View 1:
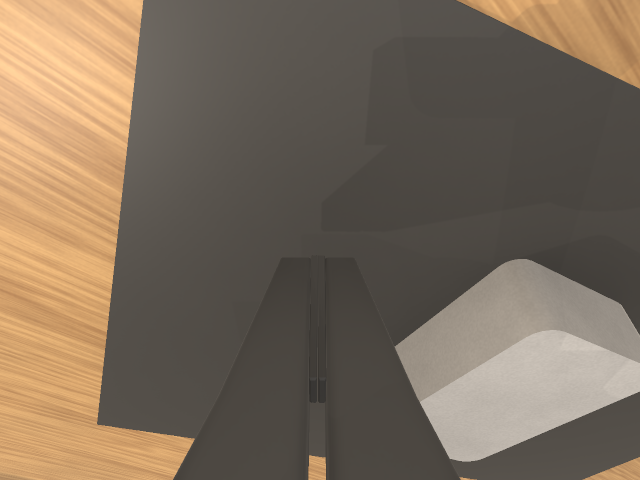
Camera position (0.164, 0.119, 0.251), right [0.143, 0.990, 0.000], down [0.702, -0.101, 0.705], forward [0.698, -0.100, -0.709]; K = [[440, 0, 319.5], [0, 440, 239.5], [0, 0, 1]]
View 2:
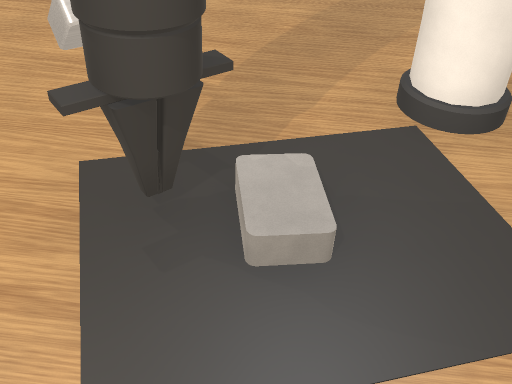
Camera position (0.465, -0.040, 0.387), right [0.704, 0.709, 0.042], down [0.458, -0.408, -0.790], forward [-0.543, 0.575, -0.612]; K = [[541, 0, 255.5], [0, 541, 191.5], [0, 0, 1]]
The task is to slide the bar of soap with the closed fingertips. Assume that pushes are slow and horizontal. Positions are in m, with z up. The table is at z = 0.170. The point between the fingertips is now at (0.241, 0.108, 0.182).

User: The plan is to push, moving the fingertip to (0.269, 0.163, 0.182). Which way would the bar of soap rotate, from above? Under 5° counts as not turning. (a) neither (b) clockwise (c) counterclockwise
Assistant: b

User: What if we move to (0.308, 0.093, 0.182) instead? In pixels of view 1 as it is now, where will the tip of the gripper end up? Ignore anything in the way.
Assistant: (303, 400)
